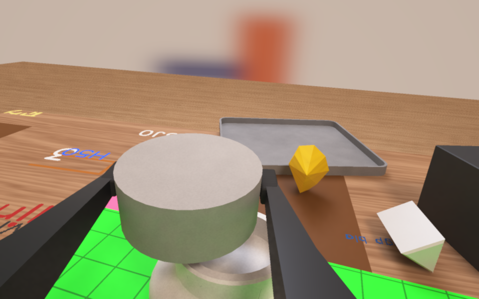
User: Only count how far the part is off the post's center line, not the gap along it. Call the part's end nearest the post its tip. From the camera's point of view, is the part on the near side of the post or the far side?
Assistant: The far side.
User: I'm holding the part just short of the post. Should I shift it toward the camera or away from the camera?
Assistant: I should shift it toward the camera.
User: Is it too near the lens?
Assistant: No
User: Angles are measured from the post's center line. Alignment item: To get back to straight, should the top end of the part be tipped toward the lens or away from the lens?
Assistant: The top end should be tipped 6° away from the lens.
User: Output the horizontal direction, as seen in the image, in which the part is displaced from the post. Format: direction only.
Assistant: left
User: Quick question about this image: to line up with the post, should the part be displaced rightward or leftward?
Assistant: It should be displaced rightward.
